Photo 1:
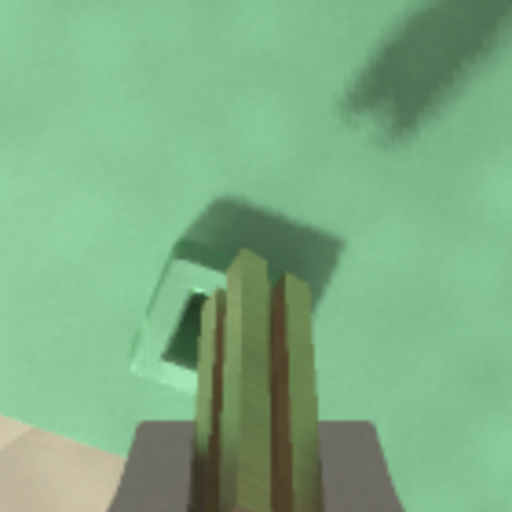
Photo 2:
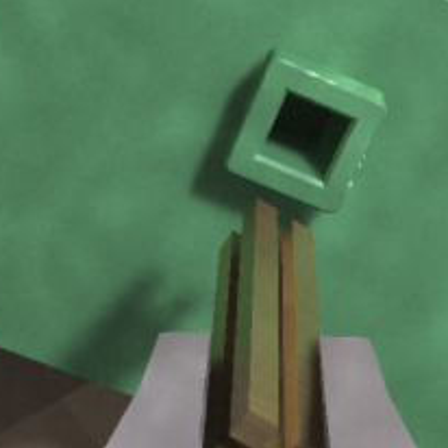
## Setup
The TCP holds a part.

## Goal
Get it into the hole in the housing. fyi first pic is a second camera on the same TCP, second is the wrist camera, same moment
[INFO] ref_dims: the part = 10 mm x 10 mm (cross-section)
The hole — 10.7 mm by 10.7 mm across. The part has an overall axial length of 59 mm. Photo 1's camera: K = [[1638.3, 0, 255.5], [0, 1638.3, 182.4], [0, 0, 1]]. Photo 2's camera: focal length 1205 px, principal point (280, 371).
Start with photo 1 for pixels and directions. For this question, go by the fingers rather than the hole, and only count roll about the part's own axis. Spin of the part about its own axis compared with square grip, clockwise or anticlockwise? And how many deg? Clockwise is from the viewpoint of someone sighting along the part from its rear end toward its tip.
32 degrees clockwise
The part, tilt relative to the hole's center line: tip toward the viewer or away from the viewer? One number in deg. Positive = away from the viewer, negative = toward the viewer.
0
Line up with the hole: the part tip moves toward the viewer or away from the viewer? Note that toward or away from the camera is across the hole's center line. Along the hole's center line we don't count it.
away
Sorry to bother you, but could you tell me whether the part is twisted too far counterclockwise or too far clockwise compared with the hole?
Clockwise
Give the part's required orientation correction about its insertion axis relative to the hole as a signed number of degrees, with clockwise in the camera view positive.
-10°
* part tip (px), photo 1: (255, 296)
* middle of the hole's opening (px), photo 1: (215, 337)
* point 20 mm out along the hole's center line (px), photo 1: (212, 409)
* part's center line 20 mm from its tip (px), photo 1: (255, 370)
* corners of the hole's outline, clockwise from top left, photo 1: (193, 291), (266, 318), (237, 382), (165, 356)
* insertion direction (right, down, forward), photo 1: [0.00, -0.37, 0.93]
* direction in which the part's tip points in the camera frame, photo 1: [0.00, -0.37, 0.93]
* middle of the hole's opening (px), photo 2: (305, 139)
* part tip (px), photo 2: (266, 240)
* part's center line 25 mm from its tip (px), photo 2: (265, 318)
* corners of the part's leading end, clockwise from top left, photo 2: (256, 196), (313, 231), (275, 282), (219, 249)
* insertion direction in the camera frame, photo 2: [0.00, -0.50, 0.87]
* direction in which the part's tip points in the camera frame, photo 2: [0.00, -0.50, 0.87]
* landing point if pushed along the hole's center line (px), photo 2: (266, 210)
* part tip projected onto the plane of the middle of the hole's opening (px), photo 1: (255, 259)
